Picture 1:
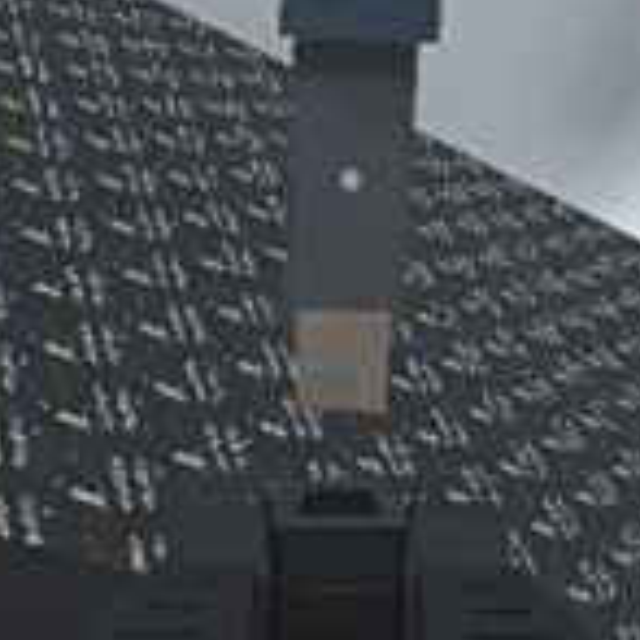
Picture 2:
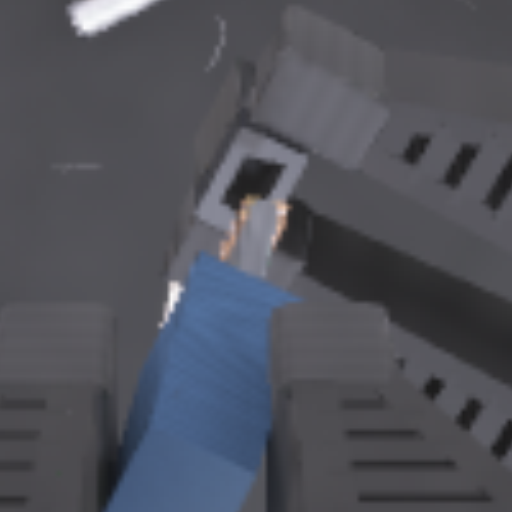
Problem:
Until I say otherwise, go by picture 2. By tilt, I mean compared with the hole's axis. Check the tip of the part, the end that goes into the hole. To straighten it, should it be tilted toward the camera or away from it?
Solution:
Toward the camera

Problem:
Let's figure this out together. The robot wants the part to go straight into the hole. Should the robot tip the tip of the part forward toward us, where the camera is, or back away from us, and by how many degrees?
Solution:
Forward toward us, 6 degrees.

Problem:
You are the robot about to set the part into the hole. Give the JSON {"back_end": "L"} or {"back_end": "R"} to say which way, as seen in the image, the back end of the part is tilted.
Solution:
{"back_end": "L"}

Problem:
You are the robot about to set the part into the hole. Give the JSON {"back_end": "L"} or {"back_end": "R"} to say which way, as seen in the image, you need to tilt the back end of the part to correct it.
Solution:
{"back_end": "R"}

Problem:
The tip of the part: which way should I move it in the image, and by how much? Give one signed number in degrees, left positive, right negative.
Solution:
6°
